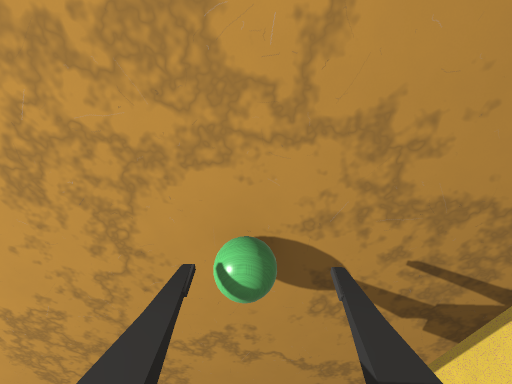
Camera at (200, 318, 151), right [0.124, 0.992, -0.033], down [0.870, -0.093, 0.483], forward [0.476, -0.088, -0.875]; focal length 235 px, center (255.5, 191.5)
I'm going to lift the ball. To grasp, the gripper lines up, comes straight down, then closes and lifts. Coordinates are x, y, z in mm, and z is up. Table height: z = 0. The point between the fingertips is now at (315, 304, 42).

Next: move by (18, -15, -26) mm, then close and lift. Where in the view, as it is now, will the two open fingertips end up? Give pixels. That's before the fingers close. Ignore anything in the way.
(191, 258) and (302, 260)

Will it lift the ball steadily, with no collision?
Yes

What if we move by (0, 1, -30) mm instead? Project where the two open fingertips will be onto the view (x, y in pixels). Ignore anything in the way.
(206, 236) and (321, 238)

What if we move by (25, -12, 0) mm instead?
(187, 293) and (311, 296)

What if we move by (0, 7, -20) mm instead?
(212, 244) and (333, 246)

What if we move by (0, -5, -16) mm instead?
(194, 249) and (317, 251)

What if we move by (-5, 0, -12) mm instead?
(198, 247) and (326, 250)

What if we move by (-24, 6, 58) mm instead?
(156, 336) and (387, 343)

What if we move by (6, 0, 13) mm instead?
(192, 288) and (335, 292)

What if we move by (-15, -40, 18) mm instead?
(113, 276) and (266, 279)
